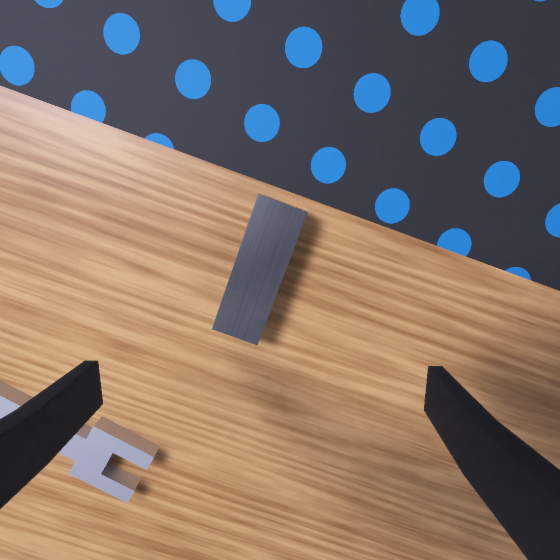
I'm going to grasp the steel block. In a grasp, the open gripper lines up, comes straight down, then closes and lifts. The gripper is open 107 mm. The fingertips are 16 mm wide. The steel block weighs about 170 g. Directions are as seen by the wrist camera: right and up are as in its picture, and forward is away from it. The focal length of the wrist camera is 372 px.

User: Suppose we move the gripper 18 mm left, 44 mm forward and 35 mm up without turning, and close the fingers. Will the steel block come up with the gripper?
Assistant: No

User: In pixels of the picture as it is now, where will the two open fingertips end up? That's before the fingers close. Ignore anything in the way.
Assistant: (108, 277) and (347, 279)

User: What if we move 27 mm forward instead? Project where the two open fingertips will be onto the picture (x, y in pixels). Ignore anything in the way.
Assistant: (132, 364) and (399, 369)

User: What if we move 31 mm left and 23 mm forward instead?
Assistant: (50, 366) and (322, 371)

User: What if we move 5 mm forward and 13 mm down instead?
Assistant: (107, 416) and (419, 423)

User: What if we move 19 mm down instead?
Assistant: (100, 439) and (425, 446)

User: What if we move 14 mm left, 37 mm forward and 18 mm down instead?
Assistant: (110, 400) and (359, 405)

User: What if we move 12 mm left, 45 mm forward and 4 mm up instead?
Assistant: (121, 345) and (358, 349)

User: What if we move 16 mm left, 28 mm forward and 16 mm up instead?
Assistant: (95, 324) and (358, 327)
